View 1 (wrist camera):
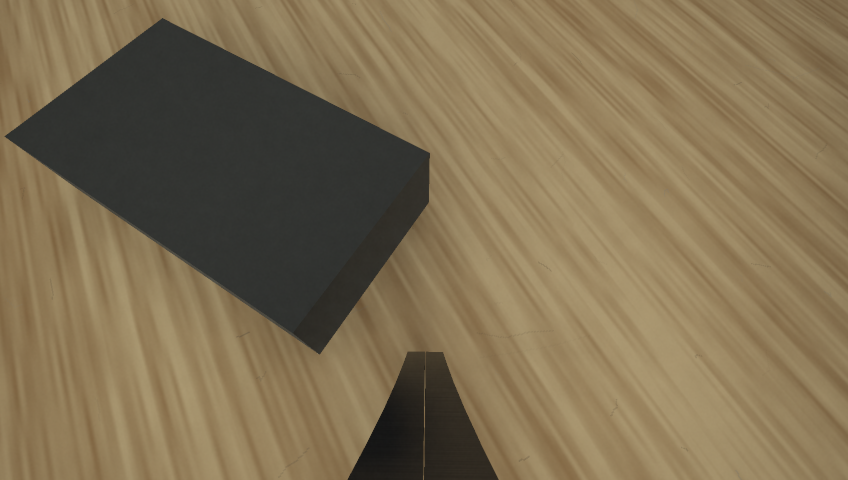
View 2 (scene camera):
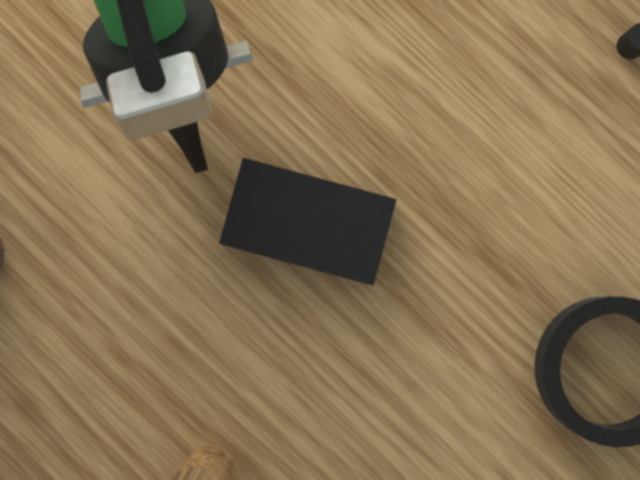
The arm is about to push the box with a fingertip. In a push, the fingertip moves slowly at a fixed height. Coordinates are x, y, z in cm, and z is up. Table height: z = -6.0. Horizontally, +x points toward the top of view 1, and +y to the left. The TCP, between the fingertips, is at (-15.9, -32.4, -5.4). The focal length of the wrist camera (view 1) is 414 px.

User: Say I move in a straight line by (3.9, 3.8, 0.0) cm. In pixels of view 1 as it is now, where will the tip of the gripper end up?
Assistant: (299, 239)

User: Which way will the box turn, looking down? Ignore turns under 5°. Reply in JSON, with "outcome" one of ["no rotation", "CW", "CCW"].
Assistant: {"outcome": "no rotation"}
